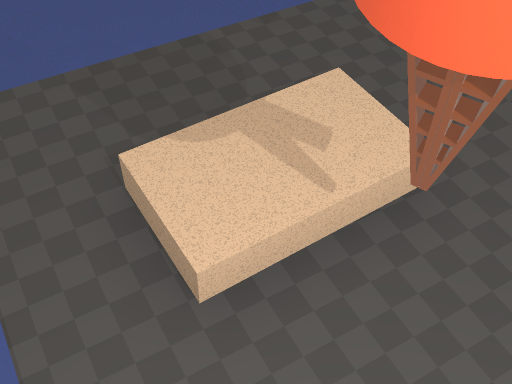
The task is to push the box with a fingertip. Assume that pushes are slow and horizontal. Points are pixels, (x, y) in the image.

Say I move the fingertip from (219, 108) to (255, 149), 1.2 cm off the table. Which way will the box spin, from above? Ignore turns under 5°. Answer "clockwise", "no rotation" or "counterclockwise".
no rotation
